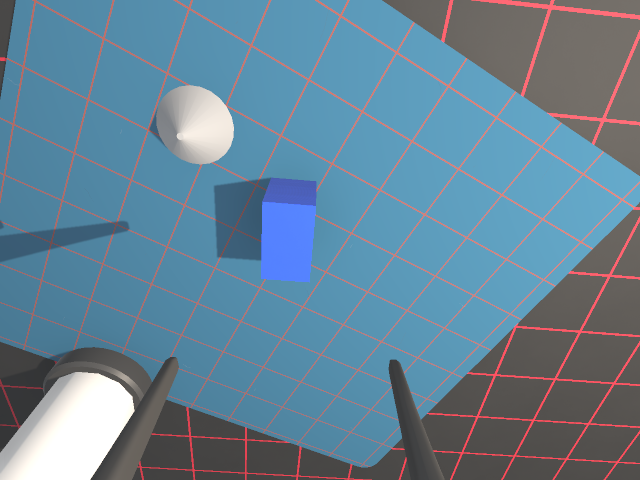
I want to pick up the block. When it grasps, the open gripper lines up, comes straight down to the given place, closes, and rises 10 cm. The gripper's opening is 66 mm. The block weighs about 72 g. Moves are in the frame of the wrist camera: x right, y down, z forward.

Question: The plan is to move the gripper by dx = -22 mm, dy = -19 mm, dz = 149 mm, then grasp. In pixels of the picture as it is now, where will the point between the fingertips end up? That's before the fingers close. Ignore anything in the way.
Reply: (272, 268)

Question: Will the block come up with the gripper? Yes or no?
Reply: No

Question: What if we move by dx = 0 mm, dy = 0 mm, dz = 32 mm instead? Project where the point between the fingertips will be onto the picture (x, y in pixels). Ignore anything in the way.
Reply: (291, 337)

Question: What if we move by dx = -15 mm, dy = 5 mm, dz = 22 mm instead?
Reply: (249, 356)
